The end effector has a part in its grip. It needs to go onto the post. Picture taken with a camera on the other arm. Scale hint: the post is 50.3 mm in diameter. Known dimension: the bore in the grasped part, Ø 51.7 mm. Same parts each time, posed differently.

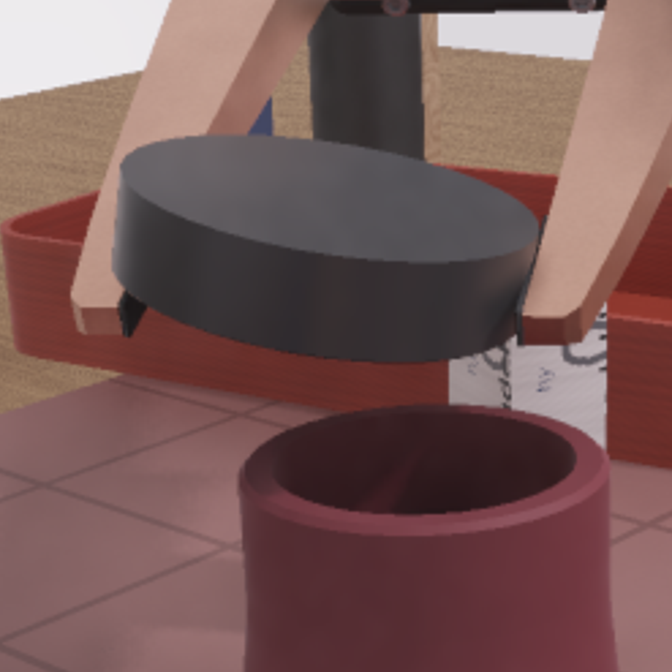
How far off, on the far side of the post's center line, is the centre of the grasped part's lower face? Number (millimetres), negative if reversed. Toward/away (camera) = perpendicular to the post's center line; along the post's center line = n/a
11.3
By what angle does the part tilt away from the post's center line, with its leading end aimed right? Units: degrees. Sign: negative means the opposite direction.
-11
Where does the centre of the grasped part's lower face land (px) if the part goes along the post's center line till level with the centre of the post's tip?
(325, 437)
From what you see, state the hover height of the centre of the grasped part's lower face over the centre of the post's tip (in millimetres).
21.0 mm

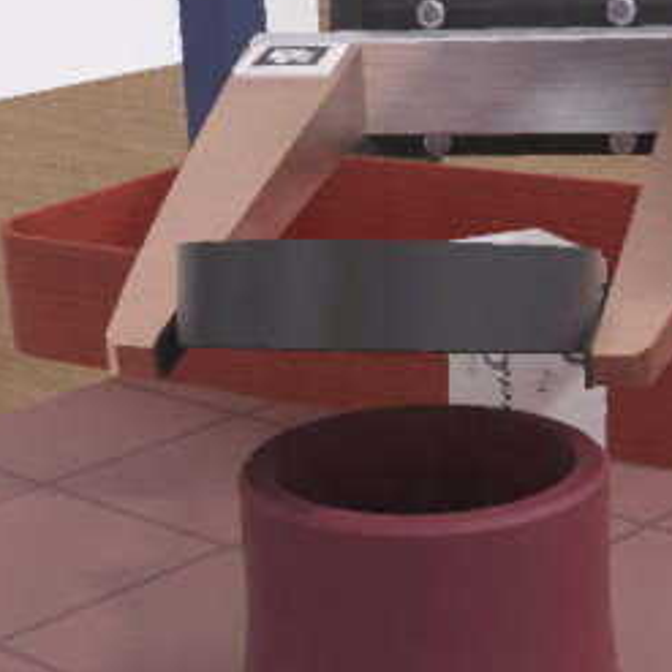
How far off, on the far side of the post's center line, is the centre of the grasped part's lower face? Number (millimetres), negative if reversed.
3.6
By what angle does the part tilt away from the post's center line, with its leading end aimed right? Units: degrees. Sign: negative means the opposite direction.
-3
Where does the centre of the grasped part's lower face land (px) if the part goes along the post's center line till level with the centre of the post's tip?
(391, 452)
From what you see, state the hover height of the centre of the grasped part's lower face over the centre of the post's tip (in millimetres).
14.5 mm

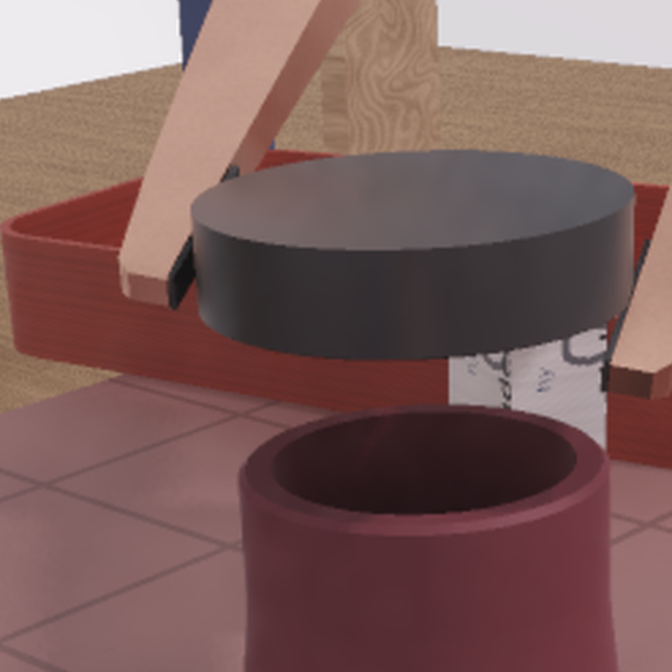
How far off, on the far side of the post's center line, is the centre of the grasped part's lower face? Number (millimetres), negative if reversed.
-2.6
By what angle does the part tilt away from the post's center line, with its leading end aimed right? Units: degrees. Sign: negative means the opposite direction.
0
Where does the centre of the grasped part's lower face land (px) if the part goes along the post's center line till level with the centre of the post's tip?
(420, 466)
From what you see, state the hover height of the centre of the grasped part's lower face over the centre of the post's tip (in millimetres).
22.9 mm

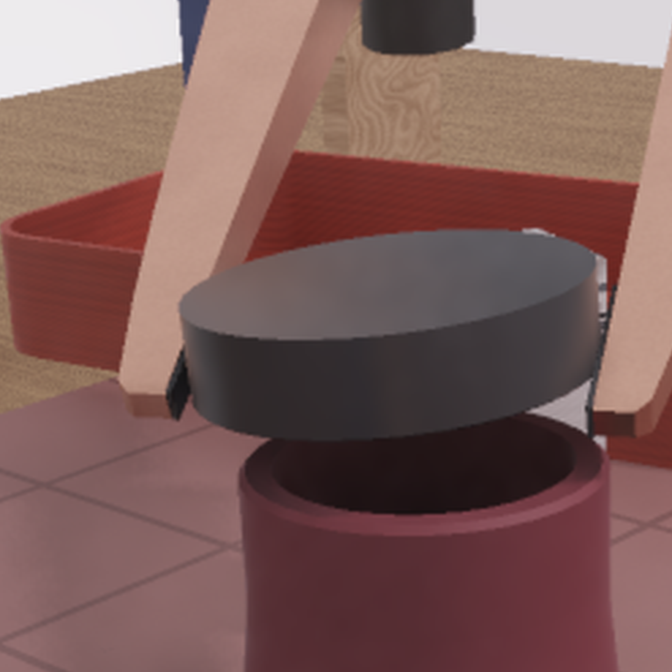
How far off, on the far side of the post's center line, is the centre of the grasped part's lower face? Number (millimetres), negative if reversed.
6.8
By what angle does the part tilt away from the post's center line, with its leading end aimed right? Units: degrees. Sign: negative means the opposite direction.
4
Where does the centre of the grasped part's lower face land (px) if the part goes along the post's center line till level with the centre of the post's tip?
(399, 444)
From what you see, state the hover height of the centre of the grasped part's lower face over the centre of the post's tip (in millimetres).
9.8 mm

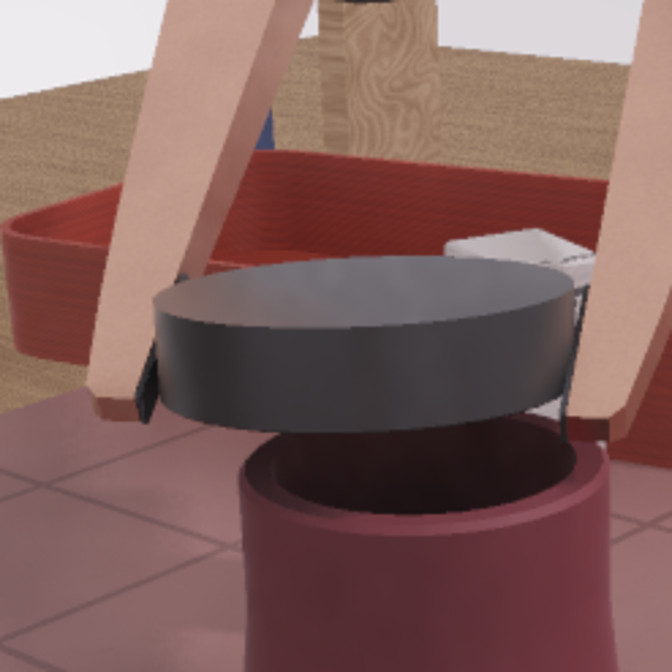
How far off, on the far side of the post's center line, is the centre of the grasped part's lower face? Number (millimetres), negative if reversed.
4.6
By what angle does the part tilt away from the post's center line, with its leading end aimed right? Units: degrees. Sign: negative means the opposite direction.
0
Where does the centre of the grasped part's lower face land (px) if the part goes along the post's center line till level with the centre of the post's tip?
(370, 450)
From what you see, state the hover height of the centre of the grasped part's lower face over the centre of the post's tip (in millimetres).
9.1 mm

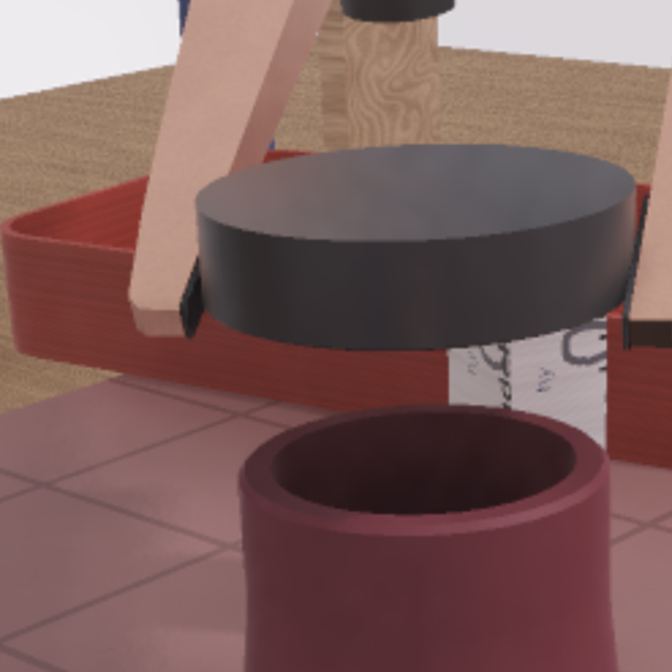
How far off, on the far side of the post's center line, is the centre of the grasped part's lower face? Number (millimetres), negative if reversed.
0.0
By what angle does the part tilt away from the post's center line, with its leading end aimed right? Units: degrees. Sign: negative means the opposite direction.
0
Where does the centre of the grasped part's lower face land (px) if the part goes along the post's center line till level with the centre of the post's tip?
(423, 460)
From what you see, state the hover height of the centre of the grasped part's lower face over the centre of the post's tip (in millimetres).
23.3 mm

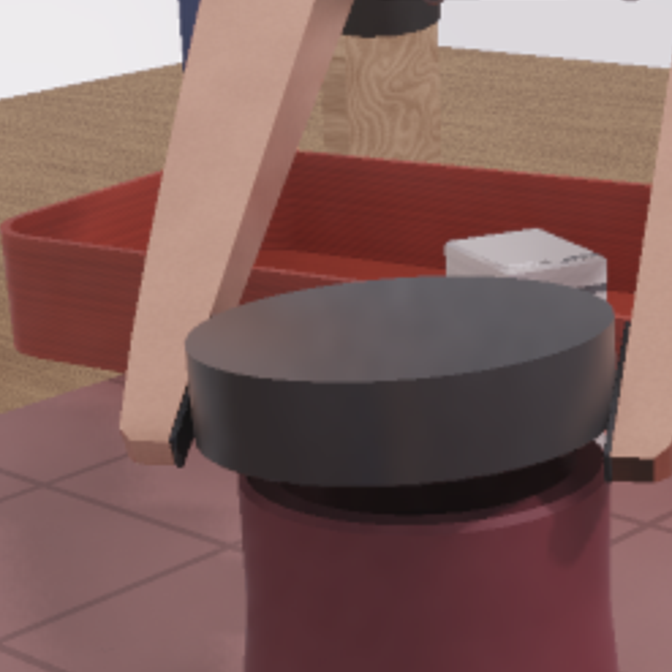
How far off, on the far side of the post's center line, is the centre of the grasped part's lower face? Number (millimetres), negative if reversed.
-2.1
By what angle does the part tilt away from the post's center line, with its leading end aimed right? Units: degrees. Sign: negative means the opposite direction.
2
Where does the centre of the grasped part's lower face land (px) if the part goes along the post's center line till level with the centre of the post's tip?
(406, 465)
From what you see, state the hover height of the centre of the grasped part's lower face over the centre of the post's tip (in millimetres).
6.1 mm

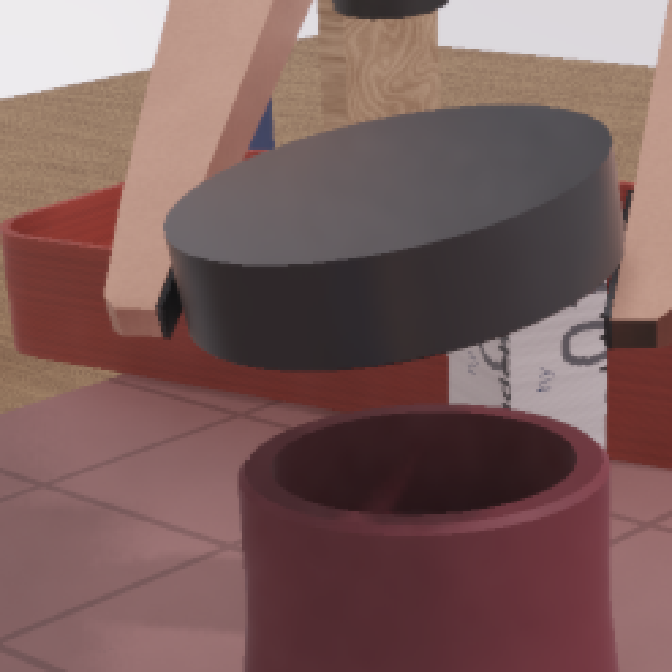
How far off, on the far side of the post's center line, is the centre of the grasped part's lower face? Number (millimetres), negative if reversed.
-8.1
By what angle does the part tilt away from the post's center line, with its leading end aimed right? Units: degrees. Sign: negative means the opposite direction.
9
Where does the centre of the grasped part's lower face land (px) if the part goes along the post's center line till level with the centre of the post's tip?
(412, 481)
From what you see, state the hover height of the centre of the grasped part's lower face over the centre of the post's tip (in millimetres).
26.7 mm
